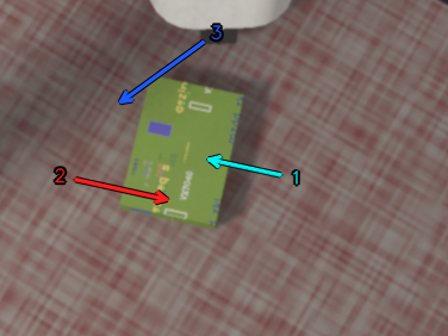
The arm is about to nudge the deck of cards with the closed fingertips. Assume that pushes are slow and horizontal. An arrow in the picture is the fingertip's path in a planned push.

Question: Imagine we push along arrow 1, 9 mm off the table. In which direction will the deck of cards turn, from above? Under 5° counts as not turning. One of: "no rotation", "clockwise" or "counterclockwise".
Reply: no rotation
